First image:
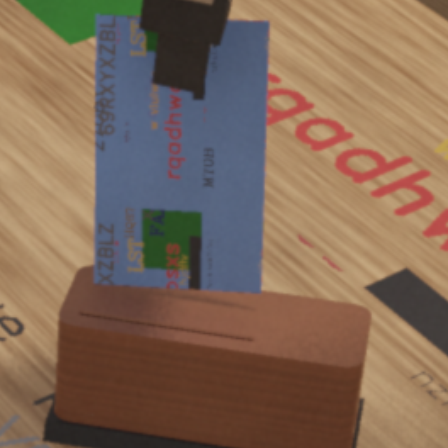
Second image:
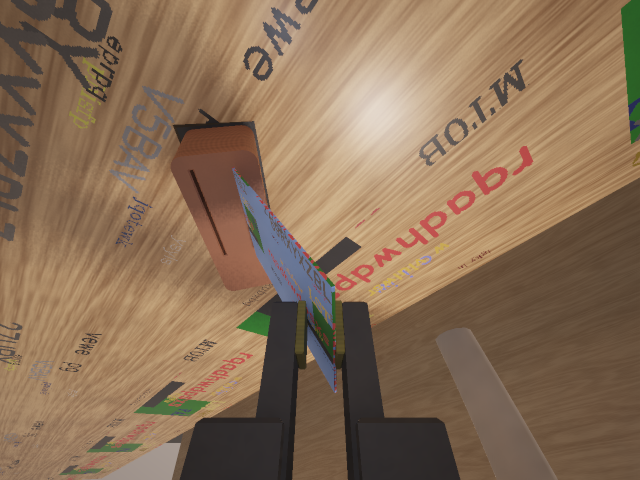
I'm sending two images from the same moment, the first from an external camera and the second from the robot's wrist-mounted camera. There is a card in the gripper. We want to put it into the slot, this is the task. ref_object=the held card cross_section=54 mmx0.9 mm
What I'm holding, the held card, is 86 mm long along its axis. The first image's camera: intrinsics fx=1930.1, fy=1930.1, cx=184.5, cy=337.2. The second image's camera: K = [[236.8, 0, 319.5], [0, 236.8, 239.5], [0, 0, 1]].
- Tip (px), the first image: (177, 288)
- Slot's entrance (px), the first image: (166, 325)
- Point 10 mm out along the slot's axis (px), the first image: (168, 298)
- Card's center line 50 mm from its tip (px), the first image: (180, 133)
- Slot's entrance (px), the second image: (210, 219)
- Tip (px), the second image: (246, 217)
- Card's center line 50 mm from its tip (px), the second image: (283, 274)
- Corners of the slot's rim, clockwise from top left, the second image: (189, 172), (193, 172), (226, 254), (223, 254)
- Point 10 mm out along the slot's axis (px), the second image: (208, 231)
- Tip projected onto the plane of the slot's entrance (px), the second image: (246, 214)
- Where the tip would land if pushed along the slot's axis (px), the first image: (176, 295)
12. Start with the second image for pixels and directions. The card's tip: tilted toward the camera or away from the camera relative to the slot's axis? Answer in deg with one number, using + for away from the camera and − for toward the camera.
10
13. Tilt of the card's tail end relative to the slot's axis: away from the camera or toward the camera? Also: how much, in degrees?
Toward, 10°
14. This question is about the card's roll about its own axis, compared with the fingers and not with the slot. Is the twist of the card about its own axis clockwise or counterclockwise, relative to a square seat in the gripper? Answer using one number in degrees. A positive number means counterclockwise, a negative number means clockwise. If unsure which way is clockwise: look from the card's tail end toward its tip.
3
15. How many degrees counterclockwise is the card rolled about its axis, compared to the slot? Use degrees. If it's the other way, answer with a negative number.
0
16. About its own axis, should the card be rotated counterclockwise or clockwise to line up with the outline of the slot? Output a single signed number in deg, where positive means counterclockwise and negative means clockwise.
0
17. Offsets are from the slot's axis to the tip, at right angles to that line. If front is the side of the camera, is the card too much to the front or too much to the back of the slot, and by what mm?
Too much to the front, 5.2 mm.
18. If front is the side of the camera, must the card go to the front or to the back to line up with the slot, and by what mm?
To the back, 5.2 mm.
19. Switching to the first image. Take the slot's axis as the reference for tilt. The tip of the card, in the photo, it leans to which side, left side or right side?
right
